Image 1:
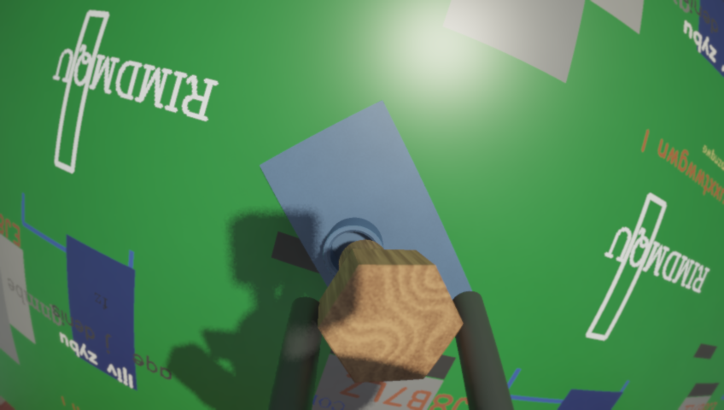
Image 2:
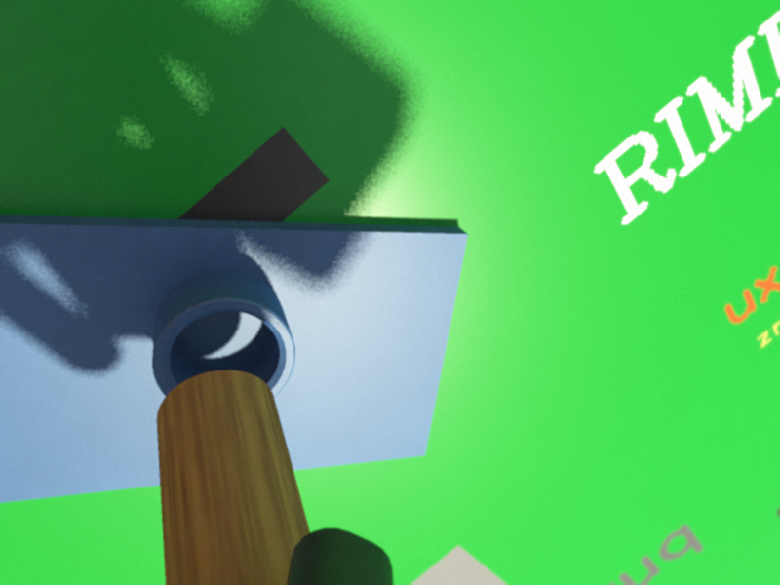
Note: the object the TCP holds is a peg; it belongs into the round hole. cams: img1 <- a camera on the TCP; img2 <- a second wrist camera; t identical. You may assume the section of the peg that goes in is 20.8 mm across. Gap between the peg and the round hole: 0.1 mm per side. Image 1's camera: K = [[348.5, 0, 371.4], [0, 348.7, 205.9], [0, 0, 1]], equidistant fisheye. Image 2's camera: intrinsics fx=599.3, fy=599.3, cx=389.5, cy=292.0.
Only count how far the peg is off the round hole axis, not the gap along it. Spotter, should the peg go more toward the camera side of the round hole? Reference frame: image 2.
Yes

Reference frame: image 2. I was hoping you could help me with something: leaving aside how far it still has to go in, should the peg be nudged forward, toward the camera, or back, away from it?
forward

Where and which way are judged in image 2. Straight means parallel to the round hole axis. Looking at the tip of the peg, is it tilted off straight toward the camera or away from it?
Toward

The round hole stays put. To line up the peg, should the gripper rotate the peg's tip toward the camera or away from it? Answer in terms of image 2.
Rotate the tip 10° away from the camera.

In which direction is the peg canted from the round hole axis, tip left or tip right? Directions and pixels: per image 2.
left

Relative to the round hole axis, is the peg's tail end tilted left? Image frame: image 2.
no
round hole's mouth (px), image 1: (353, 255)
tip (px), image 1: (364, 264)
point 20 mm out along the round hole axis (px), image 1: (351, 273)
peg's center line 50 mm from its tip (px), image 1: (384, 308)
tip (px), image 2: (217, 413)
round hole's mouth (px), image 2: (226, 361)
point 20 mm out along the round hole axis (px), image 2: (235, 424)
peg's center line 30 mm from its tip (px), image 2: (242, 562)
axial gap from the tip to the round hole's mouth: 10.8 mm
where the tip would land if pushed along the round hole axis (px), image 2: (214, 380)
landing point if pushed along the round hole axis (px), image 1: (364, 255)

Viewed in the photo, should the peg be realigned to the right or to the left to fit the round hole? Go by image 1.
Left

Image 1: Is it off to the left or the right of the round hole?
right
